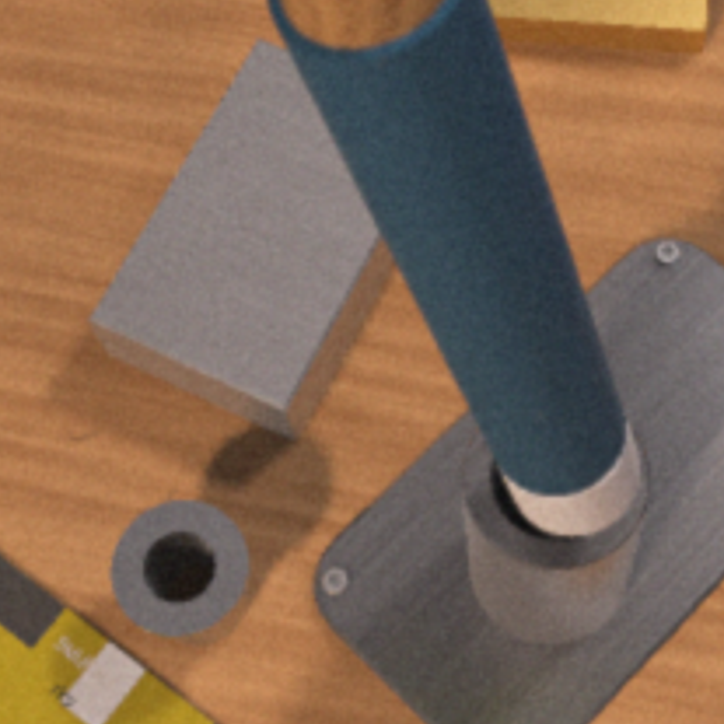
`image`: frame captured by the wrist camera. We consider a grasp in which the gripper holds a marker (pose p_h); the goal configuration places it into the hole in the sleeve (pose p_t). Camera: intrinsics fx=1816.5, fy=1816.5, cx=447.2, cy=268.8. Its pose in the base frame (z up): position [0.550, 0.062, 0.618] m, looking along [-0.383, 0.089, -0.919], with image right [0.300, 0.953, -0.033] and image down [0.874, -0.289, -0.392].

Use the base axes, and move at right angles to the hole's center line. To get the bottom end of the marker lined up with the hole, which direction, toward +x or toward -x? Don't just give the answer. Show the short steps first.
Move to the right ≈ -2.7 mm, along [0.41, 0.91, 0.00]
Move further from the camera ≈ 2.6 mm, along [-0.91, 0.41, 0.00]
x: -2.7 × 0.41 + 2.6 × -0.91 = -3.5 mm
=> -x
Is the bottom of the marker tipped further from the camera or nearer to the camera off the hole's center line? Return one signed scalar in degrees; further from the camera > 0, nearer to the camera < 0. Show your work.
Bottom at (576, 476)
50 mm back along its center line: (500, 292)
If it were straight, that would be at (592, 334)
The difference has a component of 37.8 px further from the camera
At about 9.13 px/mm, that's 37.8 / 9.13 = 4.1 mm
Its back end leans asin(4.1 / 50) = 5° that way, so its bottom points nearer to the camera
=> -5
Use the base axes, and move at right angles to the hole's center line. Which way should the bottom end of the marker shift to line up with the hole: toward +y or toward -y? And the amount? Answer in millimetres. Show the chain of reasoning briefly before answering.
Move to the right ≈ -2.7 mm, along [0.41, 0.91, 0.00]
Move further from the camera ≈ 2.6 mm, along [-0.91, 0.41, 0.00]
y: -2.7 × 0.91 + 2.6 × 0.41 = -1.4 mm
=> 1.4 mm -y
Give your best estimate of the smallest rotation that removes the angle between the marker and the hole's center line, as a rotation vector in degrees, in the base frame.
[-8, 9, 0]
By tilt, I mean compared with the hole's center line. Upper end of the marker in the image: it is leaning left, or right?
left
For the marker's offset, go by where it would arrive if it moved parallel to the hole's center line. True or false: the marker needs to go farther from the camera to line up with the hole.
True
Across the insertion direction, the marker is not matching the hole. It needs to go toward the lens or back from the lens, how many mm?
Back from the lens, 2.6 mm.
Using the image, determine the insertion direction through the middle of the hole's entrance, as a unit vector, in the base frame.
[0.00, 0.00, -1.00]
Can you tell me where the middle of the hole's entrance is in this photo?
(555, 476)
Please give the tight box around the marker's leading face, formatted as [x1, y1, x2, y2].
[520, 424, 633, 530]
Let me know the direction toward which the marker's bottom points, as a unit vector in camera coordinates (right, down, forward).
[0.22, 0.48, 0.85]
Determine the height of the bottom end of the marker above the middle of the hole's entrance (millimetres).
9.5
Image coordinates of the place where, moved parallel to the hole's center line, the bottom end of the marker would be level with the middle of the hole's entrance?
(574, 497)
